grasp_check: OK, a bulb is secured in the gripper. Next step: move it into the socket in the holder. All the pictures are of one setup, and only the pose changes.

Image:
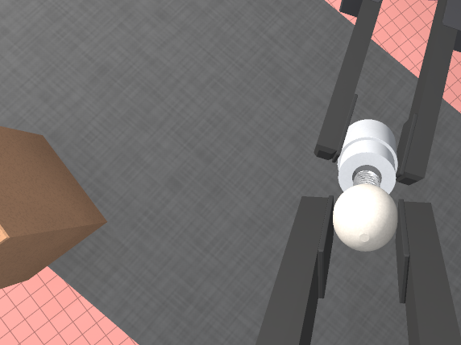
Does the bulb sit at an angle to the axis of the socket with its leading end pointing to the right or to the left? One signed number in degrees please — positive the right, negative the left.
0
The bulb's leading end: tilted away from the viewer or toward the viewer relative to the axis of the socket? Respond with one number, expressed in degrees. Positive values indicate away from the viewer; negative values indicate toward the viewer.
0
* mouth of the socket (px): [366, 178]
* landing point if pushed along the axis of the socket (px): [366, 178]

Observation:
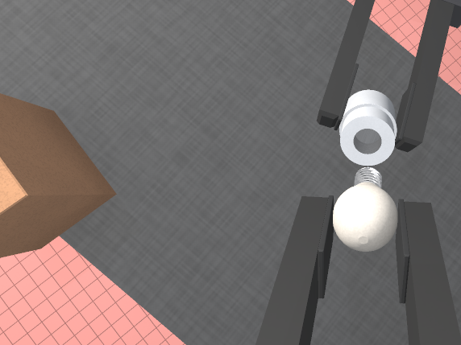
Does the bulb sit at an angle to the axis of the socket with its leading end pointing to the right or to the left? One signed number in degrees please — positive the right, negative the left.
+1
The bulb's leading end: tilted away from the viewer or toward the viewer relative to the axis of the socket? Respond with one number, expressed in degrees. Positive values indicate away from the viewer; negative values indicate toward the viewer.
-4
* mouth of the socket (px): [367, 141]
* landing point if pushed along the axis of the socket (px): [369, 159]
